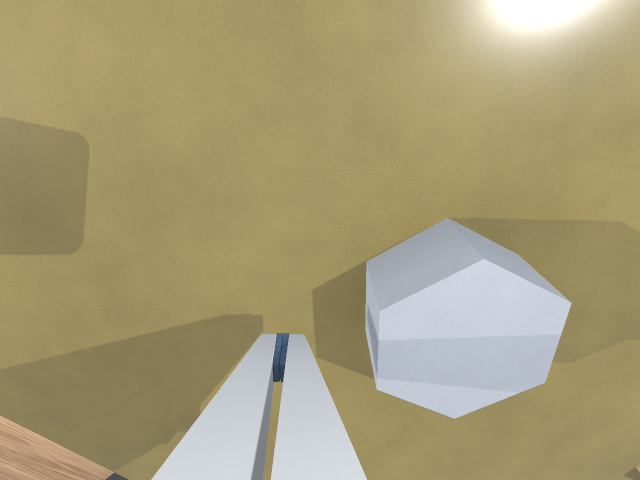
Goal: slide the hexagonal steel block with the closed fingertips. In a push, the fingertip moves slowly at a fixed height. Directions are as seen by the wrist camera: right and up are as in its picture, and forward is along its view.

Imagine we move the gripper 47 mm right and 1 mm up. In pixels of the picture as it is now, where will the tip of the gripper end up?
(418, 338)

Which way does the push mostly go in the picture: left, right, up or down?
right

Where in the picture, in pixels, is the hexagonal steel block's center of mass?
(451, 318)

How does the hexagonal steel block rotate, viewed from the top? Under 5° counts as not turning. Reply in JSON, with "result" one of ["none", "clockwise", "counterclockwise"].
{"result": "none"}
